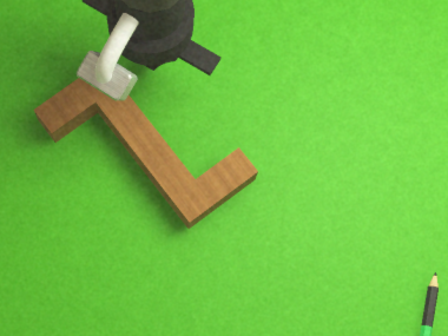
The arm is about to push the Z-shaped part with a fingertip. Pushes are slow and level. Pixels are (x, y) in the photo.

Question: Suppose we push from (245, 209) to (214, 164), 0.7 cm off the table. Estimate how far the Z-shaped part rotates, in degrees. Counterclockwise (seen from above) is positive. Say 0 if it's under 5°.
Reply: 12
